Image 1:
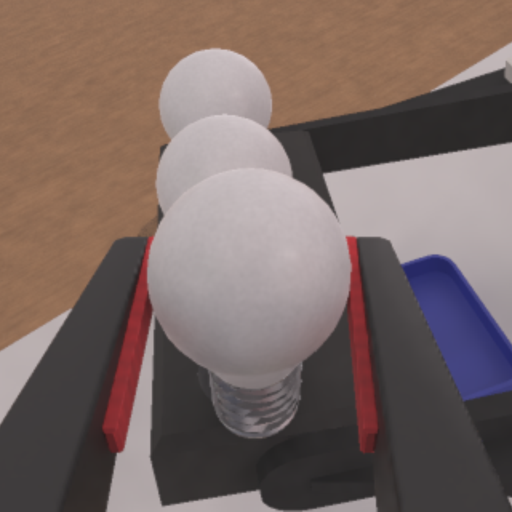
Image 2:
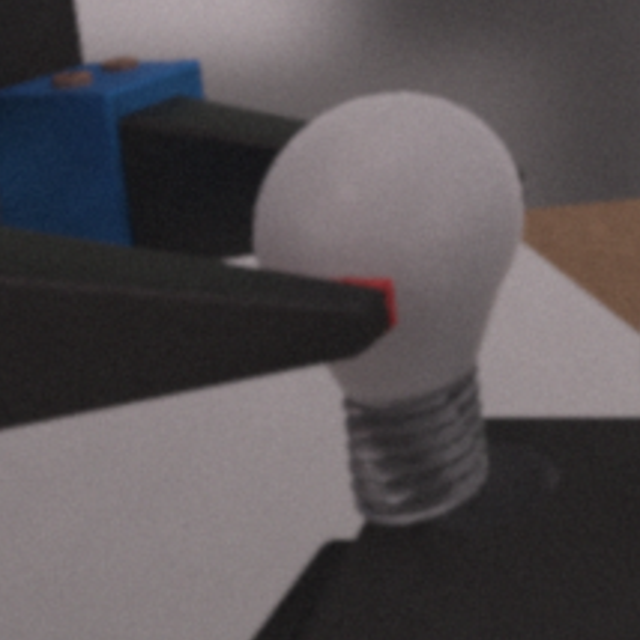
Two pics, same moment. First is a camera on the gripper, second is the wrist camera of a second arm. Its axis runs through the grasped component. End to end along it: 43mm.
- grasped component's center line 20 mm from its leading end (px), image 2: [403, 310]
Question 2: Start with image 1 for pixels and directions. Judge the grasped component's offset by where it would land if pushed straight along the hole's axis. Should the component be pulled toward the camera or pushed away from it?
pushed
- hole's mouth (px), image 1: [244, 367]
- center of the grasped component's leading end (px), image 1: [256, 397]
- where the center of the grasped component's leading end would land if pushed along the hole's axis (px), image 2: [422, 492]
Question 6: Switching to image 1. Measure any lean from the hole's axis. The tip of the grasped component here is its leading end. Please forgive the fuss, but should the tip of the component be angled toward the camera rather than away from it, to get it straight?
Yes
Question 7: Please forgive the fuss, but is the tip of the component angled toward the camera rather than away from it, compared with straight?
No
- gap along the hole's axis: 0.5 mm
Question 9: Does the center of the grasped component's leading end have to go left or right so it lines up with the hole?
left
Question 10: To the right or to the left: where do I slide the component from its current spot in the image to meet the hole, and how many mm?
To the left, 1.6 mm
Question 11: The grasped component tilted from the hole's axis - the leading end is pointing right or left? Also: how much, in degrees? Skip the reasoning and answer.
left, 1°
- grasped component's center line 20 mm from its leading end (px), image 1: [252, 317]
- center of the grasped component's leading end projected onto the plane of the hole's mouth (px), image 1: [257, 399]
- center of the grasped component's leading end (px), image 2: [422, 487]
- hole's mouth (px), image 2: [484, 484]
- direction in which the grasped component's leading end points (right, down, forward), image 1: [0.00, 0.81, 0.59]
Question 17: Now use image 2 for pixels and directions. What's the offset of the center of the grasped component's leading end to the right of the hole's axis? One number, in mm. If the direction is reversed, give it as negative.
-6.4
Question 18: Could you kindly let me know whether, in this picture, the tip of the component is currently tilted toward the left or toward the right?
The tip is tilted toward the right.
